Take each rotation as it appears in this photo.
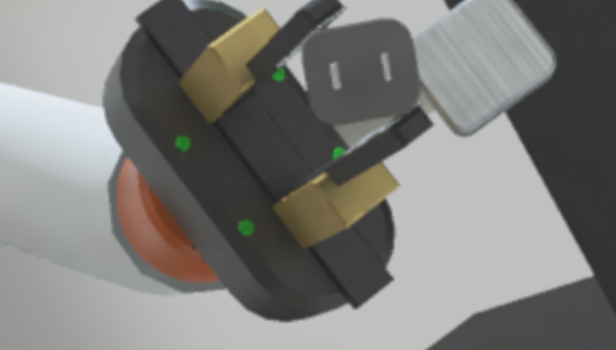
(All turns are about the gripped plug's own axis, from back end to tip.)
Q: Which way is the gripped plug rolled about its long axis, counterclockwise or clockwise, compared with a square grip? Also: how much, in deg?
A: 26.9° clockwise

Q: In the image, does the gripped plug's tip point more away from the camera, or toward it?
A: toward

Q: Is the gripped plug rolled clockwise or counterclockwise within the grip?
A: clockwise
